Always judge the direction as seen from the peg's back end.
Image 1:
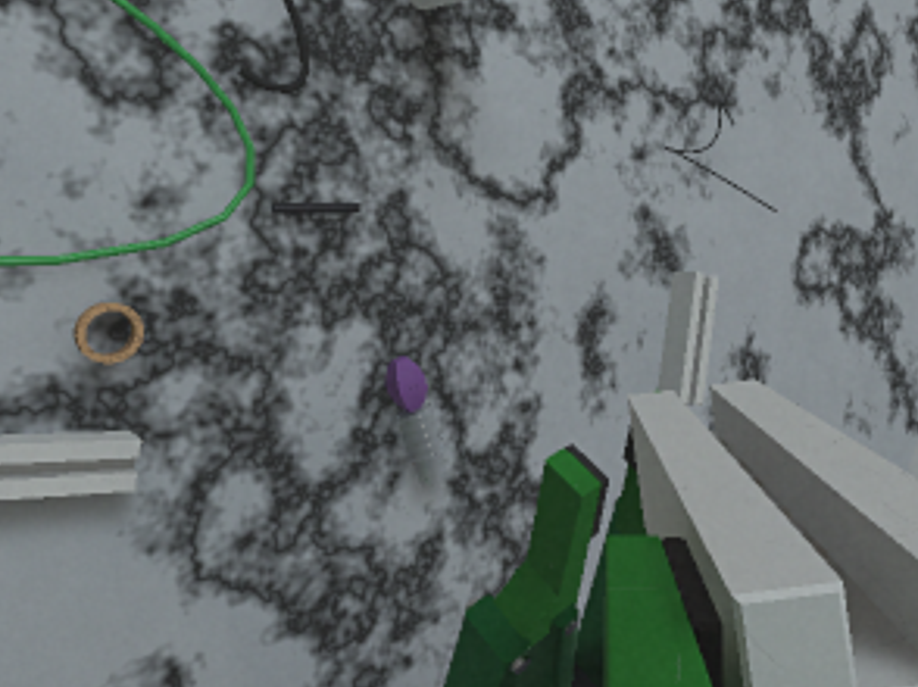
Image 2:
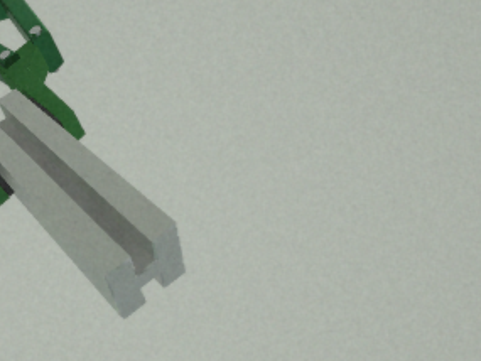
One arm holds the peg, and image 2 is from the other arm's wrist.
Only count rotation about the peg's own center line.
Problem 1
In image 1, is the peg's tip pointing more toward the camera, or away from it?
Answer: Away
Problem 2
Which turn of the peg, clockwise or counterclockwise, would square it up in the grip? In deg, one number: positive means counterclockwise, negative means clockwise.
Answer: -8
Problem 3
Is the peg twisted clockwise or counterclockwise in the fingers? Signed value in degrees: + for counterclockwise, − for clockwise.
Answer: 8
